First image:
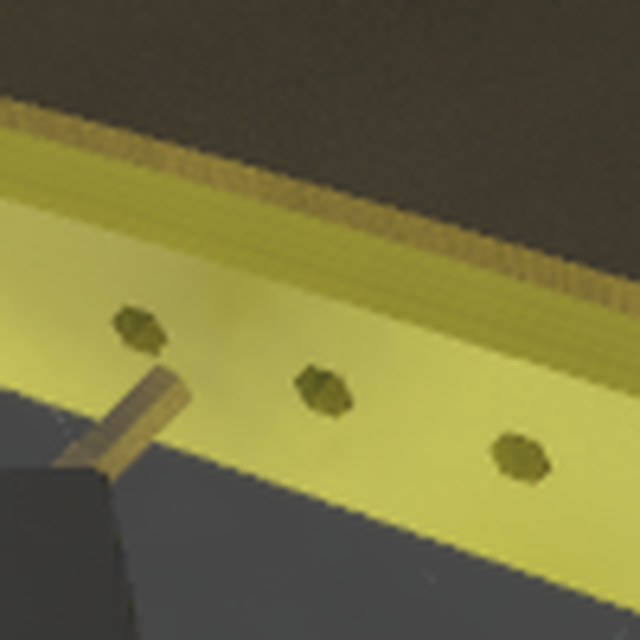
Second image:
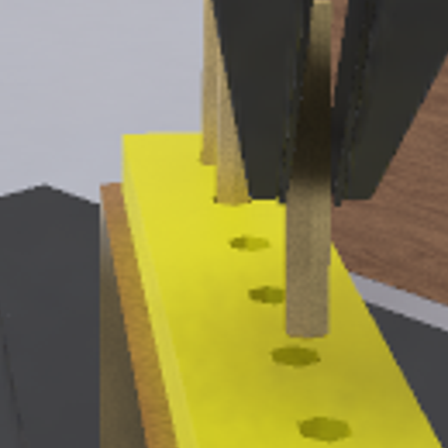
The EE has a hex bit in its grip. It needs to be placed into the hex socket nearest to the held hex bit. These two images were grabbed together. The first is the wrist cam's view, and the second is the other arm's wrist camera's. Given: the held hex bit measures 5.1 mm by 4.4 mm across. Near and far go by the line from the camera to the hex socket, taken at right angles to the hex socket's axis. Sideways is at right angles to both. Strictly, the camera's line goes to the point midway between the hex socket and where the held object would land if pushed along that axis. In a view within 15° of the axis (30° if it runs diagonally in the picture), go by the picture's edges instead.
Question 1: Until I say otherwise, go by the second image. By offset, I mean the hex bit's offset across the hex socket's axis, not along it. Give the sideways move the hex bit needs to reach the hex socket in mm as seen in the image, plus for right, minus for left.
-1.1 mm

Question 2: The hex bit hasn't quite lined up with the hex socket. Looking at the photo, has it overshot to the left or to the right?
It has overshot to the right.

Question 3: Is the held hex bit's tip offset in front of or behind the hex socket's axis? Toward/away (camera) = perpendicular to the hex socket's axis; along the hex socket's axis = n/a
in front

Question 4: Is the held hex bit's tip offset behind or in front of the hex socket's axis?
in front

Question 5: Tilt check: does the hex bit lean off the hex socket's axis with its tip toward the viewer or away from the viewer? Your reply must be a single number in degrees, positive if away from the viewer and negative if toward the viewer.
-8

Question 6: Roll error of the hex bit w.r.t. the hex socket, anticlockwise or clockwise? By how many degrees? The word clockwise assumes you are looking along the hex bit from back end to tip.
4° clockwise

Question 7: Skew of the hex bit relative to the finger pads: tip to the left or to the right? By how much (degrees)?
2° right

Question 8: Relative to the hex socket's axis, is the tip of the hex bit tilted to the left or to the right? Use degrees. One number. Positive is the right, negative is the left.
2

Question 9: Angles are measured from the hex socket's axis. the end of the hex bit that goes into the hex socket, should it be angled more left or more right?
left
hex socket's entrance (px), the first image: (139, 331)
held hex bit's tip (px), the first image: (170, 386)
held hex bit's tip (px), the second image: (306, 333)
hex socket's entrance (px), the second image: (295, 356)
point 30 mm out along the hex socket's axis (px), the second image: (307, 91)
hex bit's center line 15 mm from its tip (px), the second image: (307, 194)
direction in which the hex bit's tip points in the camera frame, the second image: [0.04, 0.97, 0.22]
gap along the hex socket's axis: 5.2 mm
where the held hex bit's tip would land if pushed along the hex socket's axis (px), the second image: (304, 378)
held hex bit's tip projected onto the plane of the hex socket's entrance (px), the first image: (198, 350)

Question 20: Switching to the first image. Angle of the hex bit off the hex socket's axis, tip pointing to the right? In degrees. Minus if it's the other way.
7

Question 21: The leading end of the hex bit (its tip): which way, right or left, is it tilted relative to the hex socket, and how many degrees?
Right, 7°
